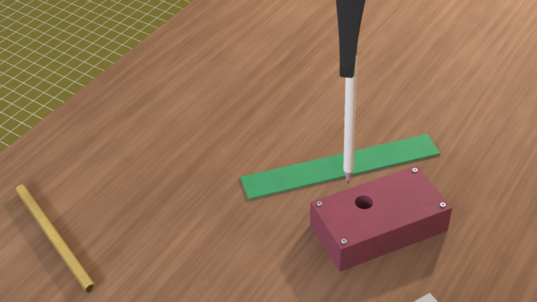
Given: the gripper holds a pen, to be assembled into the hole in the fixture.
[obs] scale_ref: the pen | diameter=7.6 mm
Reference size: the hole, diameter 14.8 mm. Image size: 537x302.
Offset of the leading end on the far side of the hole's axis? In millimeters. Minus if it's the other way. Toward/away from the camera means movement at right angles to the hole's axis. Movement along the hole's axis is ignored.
1.0

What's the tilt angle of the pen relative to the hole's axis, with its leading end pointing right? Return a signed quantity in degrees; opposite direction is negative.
1
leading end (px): x=347, y=183
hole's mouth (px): x=363, y=202
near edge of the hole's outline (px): x=363, y=209
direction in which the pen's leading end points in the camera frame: [0.05, 0.71, 0.70]
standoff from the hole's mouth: 19.5 mm
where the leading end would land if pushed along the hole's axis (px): x=346, y=200
